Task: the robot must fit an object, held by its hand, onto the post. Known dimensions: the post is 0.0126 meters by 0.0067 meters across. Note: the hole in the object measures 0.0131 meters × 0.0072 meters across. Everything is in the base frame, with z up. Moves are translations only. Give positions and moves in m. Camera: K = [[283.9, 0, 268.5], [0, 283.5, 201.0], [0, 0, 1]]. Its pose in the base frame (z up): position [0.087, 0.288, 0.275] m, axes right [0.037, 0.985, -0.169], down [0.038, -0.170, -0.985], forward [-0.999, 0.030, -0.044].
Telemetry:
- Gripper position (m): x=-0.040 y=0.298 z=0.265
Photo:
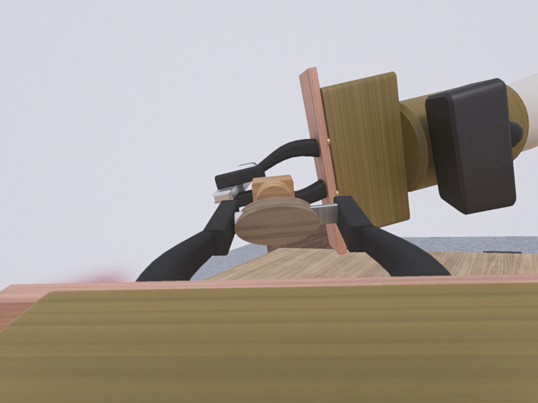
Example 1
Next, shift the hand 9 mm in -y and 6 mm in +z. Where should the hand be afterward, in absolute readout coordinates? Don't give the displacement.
x=-0.040 y=0.289 z=0.271
